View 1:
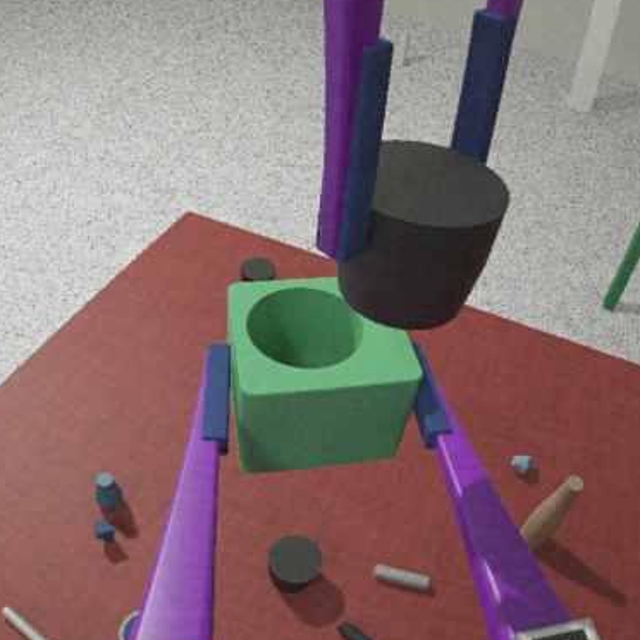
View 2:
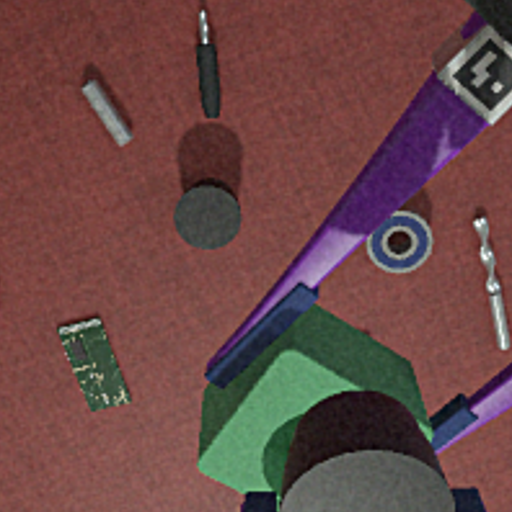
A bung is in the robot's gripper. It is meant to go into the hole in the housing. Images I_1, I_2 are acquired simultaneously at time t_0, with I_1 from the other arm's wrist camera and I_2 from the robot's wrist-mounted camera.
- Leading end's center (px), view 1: (401, 287)
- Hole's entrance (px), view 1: (305, 325)
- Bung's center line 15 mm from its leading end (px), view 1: (413, 229)
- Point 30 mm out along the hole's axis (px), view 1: (314, 239)
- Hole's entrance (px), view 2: (324, 462)
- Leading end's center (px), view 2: (356, 444)
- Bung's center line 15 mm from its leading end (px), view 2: (362, 485)
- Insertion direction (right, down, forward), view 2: [-0.01, -0.51, 0.86]
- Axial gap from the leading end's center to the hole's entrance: 36 mm
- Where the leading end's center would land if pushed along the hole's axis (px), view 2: (342, 364)
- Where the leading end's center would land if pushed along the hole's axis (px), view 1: (375, 393)
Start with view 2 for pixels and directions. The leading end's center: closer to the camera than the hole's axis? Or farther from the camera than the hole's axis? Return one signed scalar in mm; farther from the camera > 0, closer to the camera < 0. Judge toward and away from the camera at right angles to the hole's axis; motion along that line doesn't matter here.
-29
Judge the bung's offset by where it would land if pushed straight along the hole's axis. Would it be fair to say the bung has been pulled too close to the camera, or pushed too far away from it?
pulled
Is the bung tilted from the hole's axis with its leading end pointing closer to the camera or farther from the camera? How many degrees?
1° closer
